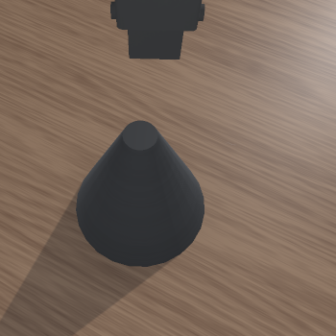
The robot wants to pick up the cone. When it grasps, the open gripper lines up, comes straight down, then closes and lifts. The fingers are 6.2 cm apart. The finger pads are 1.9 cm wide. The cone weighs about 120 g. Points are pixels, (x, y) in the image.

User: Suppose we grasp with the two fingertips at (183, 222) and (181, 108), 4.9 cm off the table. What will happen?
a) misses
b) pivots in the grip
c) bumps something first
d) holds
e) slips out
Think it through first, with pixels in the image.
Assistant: Way in: clear.
The fingers overlap it by 1.5 cm from their tips.
They meet a corner or a slope.
That's too steep for friction to hold.
Answer: e
